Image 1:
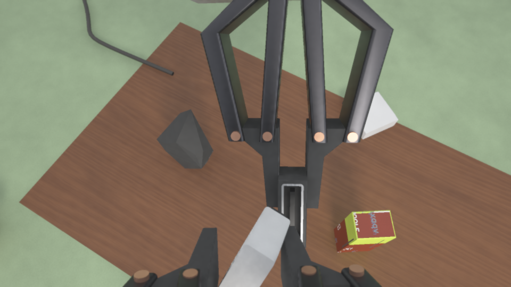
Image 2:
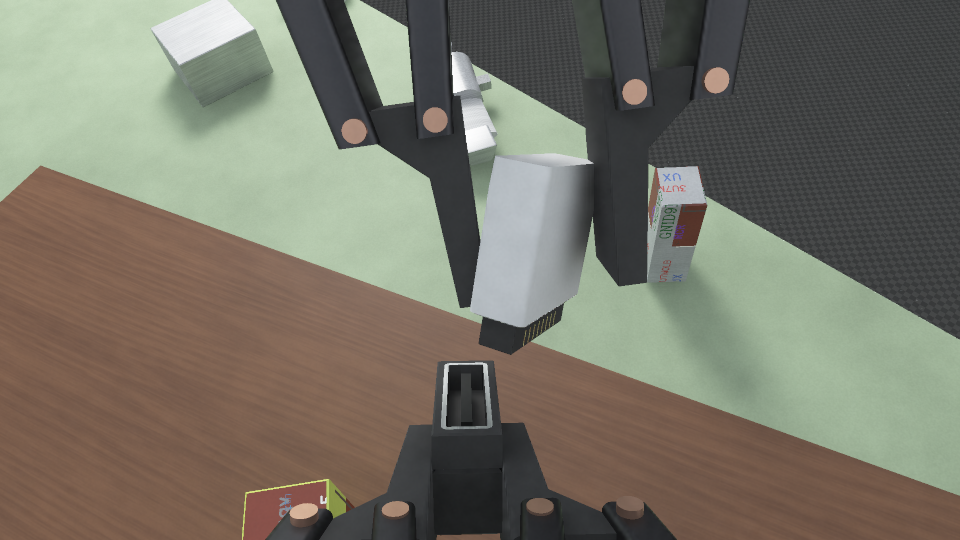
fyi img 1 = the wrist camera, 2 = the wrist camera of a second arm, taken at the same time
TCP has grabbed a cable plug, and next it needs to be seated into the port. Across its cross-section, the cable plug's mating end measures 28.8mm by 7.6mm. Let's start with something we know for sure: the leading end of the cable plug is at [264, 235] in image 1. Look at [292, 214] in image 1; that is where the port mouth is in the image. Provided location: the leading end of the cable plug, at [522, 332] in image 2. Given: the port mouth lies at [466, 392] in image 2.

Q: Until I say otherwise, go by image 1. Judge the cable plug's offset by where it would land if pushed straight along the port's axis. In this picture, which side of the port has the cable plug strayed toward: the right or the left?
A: It has strayed toward the left.
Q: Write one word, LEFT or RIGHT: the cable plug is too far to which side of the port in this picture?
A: LEFT
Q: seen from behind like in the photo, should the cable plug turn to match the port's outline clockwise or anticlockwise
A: anticlockwise
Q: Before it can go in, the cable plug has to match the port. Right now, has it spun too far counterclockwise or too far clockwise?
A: clockwise
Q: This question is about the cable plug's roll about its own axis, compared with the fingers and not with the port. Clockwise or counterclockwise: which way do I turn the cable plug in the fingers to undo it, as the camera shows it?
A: counterclockwise
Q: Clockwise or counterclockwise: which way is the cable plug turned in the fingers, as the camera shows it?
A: clockwise
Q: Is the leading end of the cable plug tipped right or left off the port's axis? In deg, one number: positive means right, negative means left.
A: +9
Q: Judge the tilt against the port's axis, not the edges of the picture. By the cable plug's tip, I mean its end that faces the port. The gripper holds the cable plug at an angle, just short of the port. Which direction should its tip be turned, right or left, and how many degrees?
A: Left, 9 degrees
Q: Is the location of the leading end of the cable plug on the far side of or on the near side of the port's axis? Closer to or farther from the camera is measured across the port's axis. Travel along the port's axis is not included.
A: Far side
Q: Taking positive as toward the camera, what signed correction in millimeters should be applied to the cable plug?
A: +5.8 mm
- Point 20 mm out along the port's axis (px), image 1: [292, 234]
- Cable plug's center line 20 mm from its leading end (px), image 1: [252, 258]
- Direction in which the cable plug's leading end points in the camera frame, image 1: [0.25, -0.23, 0.94]
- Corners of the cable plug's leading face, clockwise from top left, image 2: [478, 344], [531, 312], [560, 321], [511, 355]
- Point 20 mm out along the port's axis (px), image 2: [464, 306]
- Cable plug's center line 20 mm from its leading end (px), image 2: [537, 245]
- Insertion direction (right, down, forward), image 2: [0.01, 0.96, 0.28]
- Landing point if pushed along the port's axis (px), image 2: [521, 381]
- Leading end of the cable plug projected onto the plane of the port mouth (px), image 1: [265, 223]
